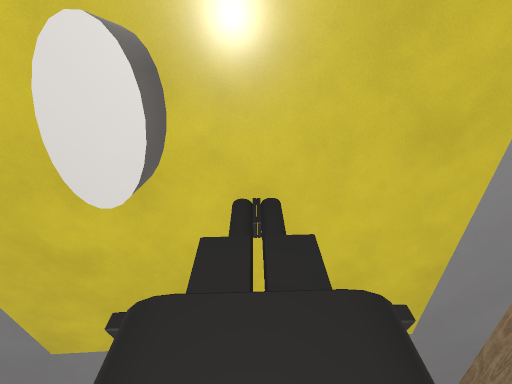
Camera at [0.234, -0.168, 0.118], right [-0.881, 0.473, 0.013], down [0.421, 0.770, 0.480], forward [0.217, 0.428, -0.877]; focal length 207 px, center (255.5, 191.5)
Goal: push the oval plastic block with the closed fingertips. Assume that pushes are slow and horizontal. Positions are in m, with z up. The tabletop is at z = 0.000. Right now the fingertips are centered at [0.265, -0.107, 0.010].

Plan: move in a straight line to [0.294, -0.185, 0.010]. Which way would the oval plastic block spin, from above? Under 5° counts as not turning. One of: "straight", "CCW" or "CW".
CCW

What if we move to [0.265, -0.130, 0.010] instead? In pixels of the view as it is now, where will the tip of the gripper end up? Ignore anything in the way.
[237, 174]

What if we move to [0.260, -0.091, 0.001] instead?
[274, 211]

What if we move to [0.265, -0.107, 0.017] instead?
[256, 212]
